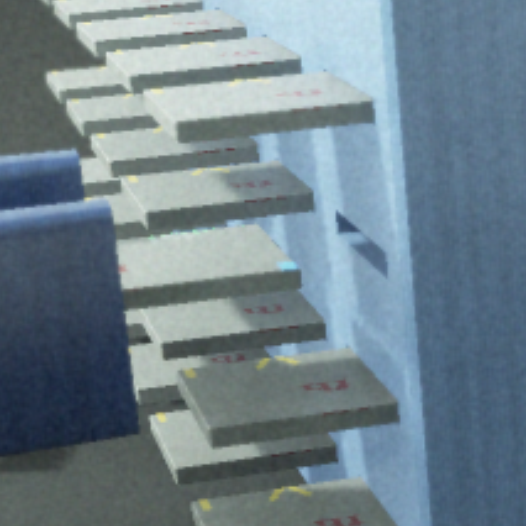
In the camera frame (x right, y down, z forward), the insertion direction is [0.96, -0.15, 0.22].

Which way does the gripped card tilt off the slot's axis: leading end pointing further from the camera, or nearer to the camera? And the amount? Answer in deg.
0°
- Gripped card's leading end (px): [279, 254]
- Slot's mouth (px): [360, 242]
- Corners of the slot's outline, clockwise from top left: [335, 209], [386, 252], [388, 279], [337, 234]
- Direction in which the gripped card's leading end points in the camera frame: [0.96, -0.15, 0.22]
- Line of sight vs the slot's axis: 79°
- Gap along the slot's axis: 8.5 mm
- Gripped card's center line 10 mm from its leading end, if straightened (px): [183, 266]
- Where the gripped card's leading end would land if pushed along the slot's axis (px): [360, 244]
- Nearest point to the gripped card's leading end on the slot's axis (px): [279, 252]
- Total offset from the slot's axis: 0.3 mm
